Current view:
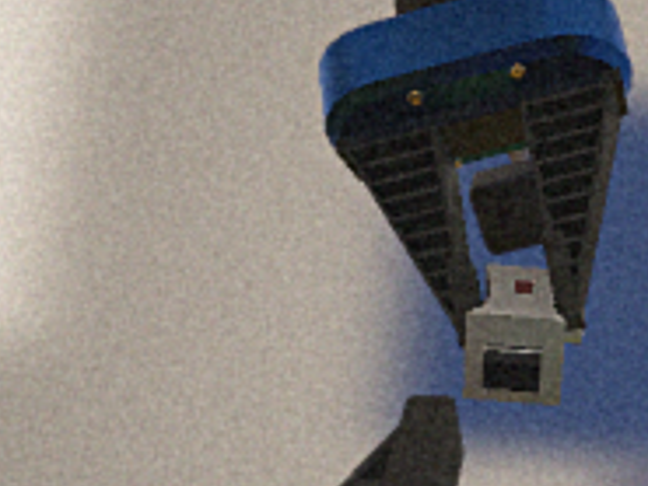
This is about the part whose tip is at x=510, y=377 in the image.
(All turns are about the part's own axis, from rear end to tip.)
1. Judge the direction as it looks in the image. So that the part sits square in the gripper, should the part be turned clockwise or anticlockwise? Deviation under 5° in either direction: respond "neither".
Anticlockwise
